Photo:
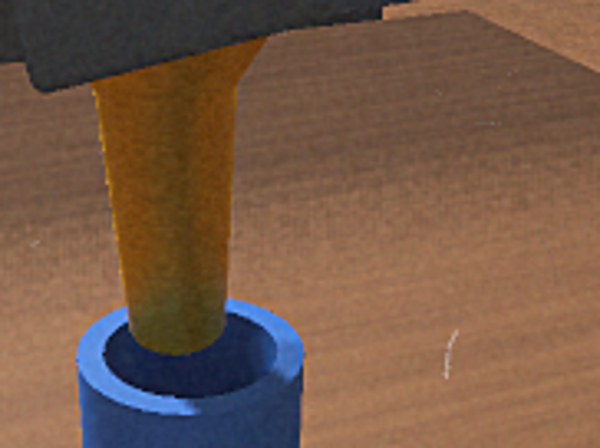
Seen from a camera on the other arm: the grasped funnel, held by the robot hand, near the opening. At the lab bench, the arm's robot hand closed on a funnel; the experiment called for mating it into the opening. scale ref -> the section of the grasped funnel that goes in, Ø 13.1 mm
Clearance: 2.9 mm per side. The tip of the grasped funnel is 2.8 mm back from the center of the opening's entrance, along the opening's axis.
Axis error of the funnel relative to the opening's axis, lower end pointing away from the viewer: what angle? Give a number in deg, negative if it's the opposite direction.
13
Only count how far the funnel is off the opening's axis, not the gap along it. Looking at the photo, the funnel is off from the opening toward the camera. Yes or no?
No
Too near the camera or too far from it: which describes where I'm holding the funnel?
Too far from it.
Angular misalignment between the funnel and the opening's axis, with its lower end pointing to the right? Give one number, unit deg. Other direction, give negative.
1
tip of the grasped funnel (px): [177, 321]
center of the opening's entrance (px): [190, 349]
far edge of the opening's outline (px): [189, 307]
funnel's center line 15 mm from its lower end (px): [171, 210]
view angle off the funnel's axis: 47°
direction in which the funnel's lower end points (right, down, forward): [0.03, 0.72, 0.70]
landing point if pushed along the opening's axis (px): [177, 343]
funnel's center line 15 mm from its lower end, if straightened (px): [174, 193]
